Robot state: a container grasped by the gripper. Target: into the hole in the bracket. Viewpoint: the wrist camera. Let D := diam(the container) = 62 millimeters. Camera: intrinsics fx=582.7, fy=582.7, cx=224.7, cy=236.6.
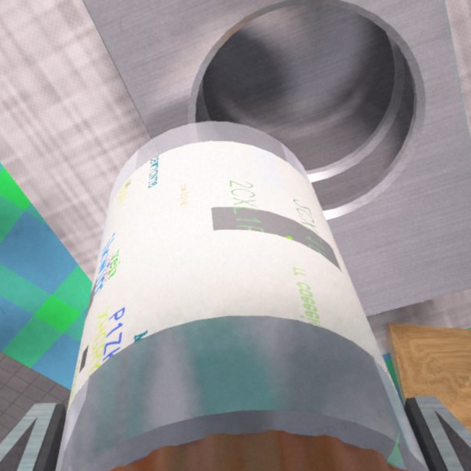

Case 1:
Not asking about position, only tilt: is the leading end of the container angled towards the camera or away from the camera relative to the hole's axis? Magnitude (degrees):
0°
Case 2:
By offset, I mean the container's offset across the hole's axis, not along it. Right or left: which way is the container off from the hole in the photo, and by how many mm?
Left, 28.1 mm
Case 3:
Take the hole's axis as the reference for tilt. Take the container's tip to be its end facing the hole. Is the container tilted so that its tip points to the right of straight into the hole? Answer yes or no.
no
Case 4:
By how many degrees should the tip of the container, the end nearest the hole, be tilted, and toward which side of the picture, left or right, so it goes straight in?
6° to the right
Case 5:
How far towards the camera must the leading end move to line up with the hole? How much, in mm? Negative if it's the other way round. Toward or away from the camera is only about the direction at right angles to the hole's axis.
25.0
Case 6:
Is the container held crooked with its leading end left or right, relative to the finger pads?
Left
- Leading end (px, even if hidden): (212,215)
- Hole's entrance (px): (305,122)
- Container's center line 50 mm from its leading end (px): (223,324)
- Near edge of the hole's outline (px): (308,5)
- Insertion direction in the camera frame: [0.04, -0.54, 0.84]
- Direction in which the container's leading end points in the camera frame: [-0.07, -0.54, 0.84]
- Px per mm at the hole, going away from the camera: 3.2
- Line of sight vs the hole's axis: 22°
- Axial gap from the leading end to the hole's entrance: 9.7 mm
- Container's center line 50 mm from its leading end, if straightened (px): (200,325)
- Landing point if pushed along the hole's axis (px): (214,199)
